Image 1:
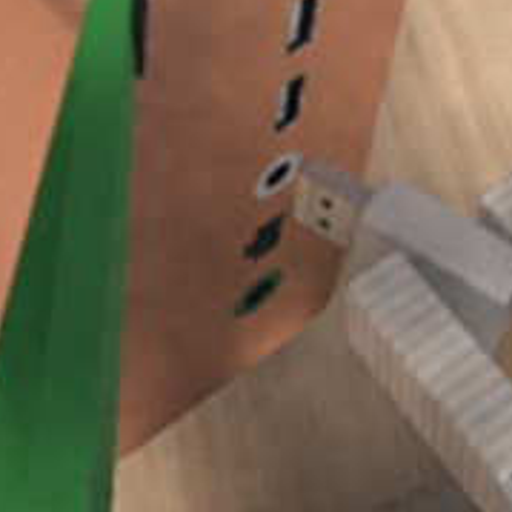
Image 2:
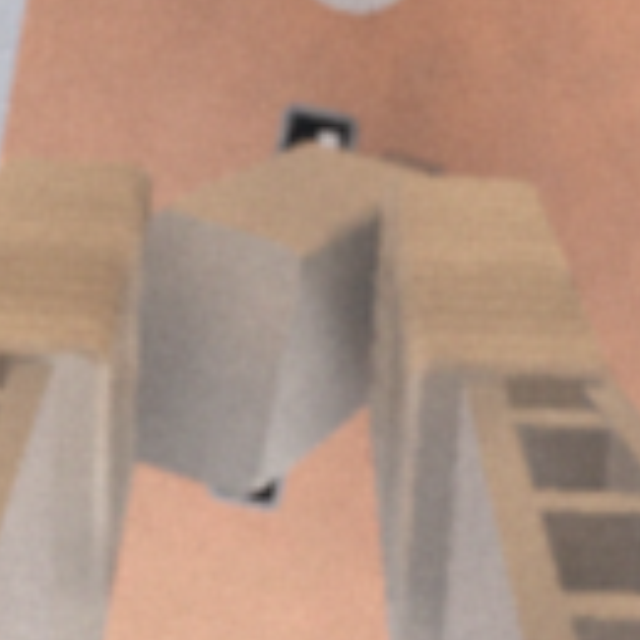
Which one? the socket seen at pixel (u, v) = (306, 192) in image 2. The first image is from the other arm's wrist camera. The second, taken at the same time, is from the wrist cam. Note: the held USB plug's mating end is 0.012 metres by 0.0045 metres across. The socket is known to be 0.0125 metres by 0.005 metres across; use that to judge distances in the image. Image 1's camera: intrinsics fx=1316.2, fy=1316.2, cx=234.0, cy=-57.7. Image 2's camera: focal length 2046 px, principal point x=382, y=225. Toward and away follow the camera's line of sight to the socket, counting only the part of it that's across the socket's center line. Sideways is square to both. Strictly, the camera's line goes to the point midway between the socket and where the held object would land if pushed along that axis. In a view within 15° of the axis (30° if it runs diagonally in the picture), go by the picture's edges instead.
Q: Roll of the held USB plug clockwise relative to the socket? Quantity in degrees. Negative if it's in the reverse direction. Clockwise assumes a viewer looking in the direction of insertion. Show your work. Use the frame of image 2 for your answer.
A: Across its tip, its midline runs from x=373, y=225 to x=430, y=242
Matched to the socket, that would run from x=373, y=226 to x=430, y=242
So it's rolled about 0°
Answer: 0
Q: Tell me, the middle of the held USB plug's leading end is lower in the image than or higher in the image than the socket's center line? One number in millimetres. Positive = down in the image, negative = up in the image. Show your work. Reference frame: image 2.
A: Tip at x=402, y=234, socket at x=306, y=192
Gap along the axis ≈ 12.8 mm
Pushed straight in, it lands at x=408, y=200
Its miss has a component of 7.2 px down in the image
Scale that way ≈ 12.29 px/mm
Offset = 7.2 / 12.29 = 0.6 mm
Answer: 0.6
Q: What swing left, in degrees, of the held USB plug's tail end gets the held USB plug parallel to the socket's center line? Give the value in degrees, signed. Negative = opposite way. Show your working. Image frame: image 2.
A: Tip at x=402, y=234
30 mm back along its center line: x=244, y=329
If it were straight, that would be at x=380, y=341
The difference has a component of 137.9 px left
At about 16.69 px/mm, that's 137.9 / 16.69 = 8.3 mm
Its tail end leans asin(8.3 / 30) = 16° that way, so its tip points right
Answer: -16
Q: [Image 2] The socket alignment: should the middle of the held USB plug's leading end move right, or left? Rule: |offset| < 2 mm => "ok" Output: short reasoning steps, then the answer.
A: Tip at x=402, y=234, socket at x=306, y=192
Gap along the axis ≈ 12.8 mm
Pushed straight in, it lands at x=408, y=200
Its miss has a component of 102.4 px right
Scale that way ≈ 12.5 px/mm
Offset = 102.4 / 12.5 = 8.2 mm
Answer: left
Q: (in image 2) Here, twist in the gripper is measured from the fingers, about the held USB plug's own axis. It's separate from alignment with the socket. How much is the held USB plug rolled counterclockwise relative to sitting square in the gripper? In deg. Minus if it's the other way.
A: -9
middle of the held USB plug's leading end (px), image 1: x=302, y=185
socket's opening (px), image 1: x=289, y=103
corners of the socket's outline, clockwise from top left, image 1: x=281, y=86, x=305, y=72, x=297, y=119, x=274, y=133
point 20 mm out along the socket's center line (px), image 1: x=373, y=187
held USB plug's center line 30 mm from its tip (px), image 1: x=474, y=286
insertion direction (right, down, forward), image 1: [-0.63, -0.58, 0.51]
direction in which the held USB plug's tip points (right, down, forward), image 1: [-0.82, -0.42, 0.40]
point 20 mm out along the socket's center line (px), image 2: x=281, y=246
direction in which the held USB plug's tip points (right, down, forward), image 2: [0.32, -0.19, 0.93]
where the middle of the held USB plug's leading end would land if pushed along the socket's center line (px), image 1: x=250, y=131
